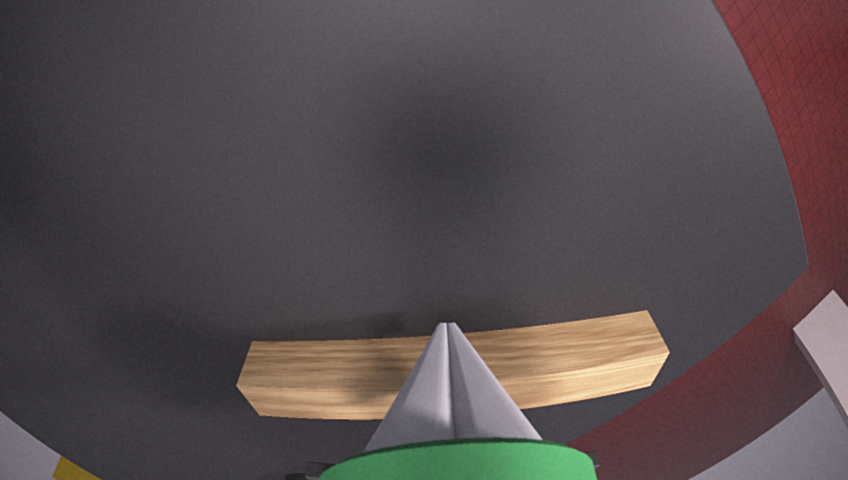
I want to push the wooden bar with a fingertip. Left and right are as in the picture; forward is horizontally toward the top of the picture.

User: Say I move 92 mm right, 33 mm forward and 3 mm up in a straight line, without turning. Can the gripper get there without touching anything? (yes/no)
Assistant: yes
